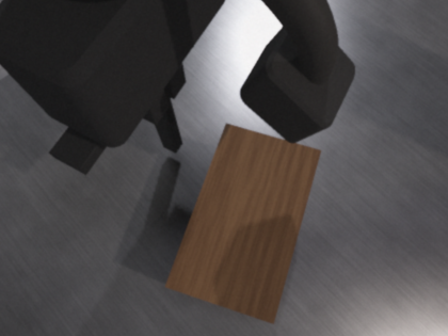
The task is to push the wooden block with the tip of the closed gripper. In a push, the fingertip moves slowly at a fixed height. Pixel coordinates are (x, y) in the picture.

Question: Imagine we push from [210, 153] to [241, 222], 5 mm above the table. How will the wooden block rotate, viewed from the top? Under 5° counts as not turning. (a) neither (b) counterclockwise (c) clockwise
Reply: c
